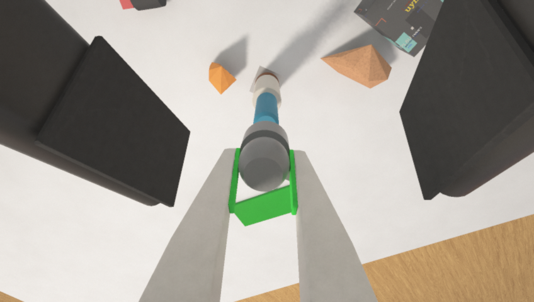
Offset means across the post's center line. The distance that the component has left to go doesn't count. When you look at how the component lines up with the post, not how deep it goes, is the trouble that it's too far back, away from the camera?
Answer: No

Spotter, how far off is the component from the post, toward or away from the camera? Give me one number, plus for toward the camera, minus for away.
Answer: +3 mm

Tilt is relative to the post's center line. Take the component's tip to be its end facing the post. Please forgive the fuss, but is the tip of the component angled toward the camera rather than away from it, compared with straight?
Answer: No
